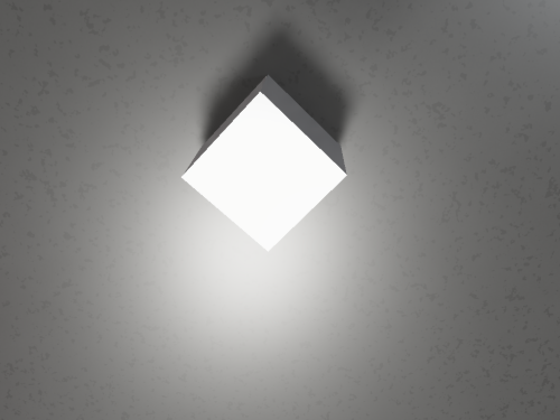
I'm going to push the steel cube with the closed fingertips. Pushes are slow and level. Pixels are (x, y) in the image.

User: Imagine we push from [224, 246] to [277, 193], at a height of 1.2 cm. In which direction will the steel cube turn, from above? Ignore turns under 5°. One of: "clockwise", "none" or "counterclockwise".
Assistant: counterclockwise
